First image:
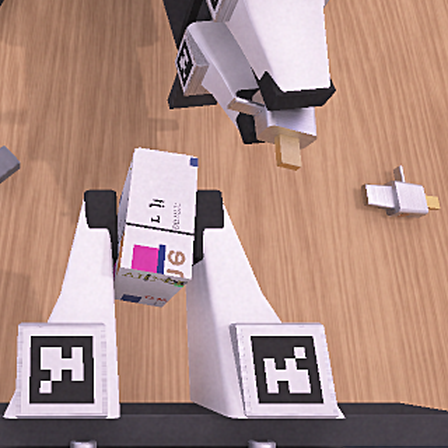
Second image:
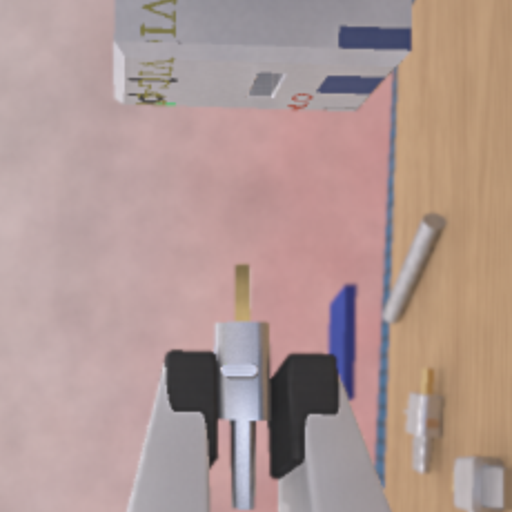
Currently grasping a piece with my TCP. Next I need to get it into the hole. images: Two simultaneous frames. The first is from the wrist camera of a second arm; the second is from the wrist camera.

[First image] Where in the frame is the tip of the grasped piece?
(289, 166)

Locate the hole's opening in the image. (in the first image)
(152, 180)

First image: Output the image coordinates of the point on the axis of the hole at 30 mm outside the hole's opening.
(161, 89)

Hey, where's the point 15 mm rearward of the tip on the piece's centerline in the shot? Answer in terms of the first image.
(284, 122)

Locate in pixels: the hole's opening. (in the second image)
(265, 86)

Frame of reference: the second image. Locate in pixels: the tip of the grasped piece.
(242, 267)

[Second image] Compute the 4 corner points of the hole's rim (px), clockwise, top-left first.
(259, 73), (284, 74), (271, 98), (248, 97)

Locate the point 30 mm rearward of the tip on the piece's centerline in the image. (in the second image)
(243, 457)

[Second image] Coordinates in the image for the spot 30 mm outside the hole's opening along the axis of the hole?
(260, 366)

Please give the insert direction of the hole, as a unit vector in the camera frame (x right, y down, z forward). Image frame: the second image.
[0.02, -1.00, 0.03]

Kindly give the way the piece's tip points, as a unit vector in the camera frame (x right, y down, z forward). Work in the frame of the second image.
[0.00, -1.00, 0.07]

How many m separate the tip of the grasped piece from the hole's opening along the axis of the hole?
0.0137 m

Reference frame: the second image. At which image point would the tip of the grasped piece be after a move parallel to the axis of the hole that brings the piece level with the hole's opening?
(244, 182)

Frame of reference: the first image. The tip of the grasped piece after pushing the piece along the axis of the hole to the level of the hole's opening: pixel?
(290, 211)

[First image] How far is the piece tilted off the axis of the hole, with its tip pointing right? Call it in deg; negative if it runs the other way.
+3

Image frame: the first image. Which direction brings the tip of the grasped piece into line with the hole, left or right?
left

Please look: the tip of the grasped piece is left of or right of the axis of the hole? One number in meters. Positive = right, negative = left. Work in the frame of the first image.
+0.0349

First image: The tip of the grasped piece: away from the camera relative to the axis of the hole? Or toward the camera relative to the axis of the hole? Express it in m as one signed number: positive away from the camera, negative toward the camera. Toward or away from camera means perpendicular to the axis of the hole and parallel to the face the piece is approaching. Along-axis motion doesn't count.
+0.0156

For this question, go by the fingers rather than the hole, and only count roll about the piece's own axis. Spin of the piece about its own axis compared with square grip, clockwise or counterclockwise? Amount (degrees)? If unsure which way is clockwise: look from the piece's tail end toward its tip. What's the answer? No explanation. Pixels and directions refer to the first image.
counterclockwise, 12°

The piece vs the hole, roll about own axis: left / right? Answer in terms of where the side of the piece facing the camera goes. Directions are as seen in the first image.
right

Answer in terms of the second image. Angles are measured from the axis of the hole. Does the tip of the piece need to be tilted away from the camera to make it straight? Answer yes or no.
no

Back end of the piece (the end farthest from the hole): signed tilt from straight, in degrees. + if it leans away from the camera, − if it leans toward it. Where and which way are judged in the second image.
-2°
